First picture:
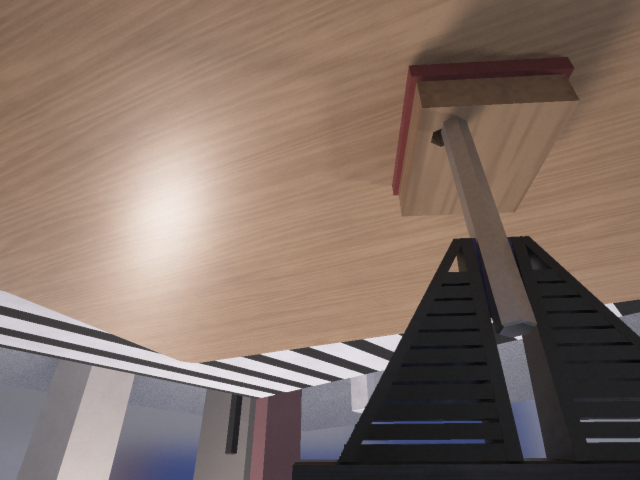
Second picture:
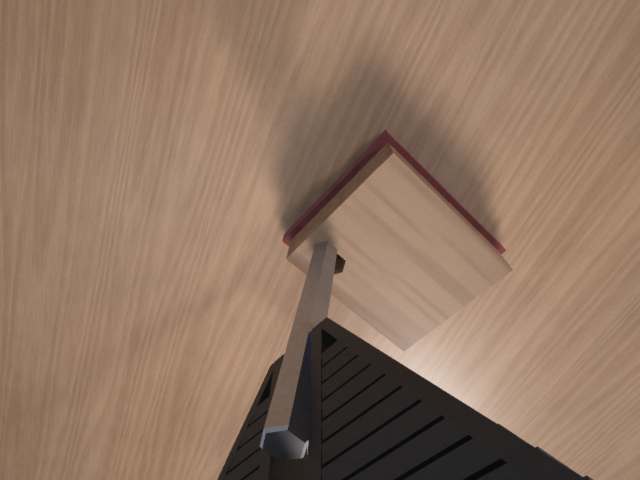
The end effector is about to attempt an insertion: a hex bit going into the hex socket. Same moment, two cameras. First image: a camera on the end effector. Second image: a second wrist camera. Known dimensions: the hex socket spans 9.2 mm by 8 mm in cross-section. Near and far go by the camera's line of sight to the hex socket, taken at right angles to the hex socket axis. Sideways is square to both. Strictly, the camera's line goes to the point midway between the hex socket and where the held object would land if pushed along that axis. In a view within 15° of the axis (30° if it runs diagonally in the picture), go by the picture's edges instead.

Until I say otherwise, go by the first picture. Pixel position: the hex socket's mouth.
(443, 136)
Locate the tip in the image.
(453, 125)
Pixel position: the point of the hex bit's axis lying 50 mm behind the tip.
(490, 247)
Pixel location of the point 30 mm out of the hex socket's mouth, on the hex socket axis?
(460, 206)
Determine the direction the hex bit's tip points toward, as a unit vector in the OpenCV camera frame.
[0.02, -0.79, 0.62]
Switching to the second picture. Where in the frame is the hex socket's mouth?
(332, 264)
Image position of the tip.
(325, 251)
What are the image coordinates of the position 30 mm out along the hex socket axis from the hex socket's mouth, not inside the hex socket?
(332, 320)
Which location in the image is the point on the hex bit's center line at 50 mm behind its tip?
(303, 352)
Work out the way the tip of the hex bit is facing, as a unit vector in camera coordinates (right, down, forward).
[0.10, -0.40, 0.91]
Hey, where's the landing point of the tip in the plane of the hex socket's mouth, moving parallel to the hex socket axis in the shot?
(325, 250)
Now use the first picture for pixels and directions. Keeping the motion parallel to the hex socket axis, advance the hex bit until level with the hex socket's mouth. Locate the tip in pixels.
(452, 124)
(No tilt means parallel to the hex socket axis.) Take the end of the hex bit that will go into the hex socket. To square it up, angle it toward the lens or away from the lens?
Toward the lens
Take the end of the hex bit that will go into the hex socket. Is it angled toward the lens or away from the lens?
Away from the lens
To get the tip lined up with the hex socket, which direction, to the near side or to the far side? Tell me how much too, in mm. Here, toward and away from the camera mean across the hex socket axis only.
Far side, 4 mm
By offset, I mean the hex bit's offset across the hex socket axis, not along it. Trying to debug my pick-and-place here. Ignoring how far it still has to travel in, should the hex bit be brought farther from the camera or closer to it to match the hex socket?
Farther
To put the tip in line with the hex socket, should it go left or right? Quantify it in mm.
Left, 4 mm
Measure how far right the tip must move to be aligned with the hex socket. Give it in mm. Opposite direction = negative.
-4
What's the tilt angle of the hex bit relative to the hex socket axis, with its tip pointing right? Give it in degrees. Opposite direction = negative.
-1
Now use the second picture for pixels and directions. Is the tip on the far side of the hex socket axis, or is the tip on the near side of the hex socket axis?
Near side
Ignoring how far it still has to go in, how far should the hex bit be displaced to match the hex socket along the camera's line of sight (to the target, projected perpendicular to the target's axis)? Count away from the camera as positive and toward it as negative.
+5 mm
